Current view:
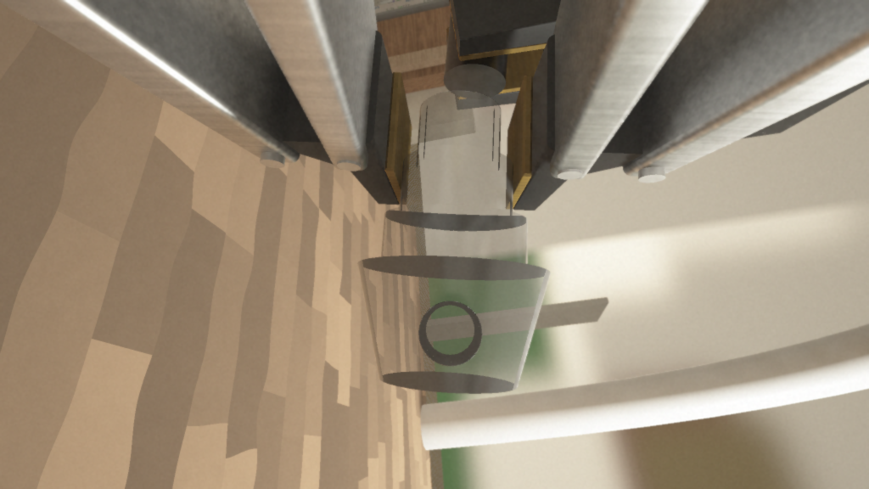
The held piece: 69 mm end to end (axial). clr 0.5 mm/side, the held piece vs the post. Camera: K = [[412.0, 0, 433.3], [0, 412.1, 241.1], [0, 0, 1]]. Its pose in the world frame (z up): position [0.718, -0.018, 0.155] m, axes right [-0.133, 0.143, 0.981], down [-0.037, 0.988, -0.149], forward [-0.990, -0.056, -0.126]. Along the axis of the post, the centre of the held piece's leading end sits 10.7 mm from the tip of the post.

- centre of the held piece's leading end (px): (460, 111)
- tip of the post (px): (474, 82)
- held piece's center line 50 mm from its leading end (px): (451, 300)
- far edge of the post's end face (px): (472, 98)
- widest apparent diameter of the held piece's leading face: 81 px
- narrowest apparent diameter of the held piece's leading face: 40 px
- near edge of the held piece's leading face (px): (461, 89)
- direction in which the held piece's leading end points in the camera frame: [0.06, -0.98, 0.18]
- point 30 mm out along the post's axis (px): (464, 185)
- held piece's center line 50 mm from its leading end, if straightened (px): (441, 299)
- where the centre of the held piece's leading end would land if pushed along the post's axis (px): (463, 75)

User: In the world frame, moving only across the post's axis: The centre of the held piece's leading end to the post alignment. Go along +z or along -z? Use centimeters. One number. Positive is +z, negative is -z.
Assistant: 0.25

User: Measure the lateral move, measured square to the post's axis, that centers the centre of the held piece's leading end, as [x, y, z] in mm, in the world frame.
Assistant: [-3.5, 1.1, 2.5]

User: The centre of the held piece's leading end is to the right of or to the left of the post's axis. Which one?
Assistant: left

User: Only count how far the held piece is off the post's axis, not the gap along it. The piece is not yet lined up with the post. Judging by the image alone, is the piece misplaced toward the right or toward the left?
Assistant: Toward the left

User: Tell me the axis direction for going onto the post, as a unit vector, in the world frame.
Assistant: [-0.15, -0.96, 0.22]

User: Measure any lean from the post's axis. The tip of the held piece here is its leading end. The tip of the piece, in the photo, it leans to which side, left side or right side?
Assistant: left

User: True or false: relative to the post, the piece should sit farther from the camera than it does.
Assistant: True

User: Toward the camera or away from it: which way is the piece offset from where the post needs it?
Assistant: Toward
